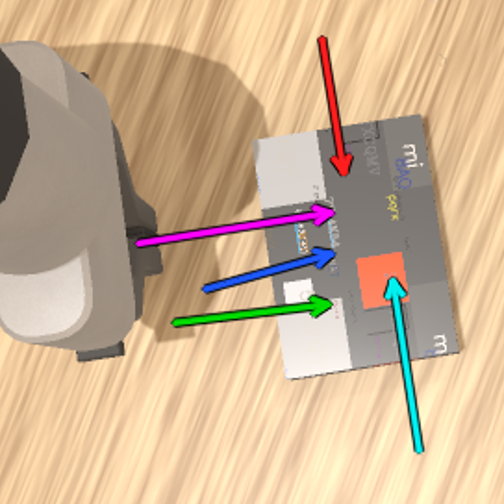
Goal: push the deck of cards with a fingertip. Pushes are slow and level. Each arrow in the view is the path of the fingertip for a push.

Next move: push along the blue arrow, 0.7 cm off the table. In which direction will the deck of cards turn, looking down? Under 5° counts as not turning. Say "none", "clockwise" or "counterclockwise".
none
